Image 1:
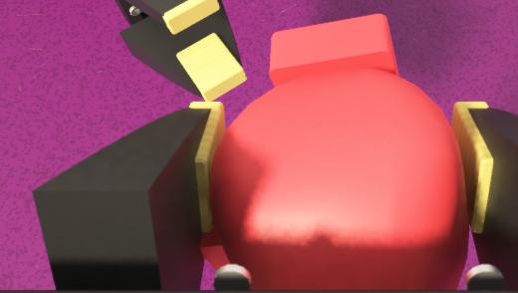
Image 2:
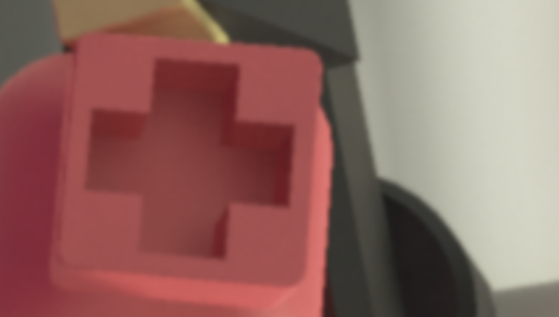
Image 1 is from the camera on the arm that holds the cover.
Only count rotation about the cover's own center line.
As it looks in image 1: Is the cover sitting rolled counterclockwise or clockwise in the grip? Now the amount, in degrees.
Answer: 14° counterclockwise
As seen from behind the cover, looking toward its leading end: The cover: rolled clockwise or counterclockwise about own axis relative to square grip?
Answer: Counterclockwise
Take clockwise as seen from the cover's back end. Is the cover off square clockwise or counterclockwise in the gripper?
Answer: Counterclockwise
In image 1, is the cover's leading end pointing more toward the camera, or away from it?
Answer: Away
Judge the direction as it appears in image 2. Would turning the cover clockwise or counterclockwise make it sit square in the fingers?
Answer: Counterclockwise
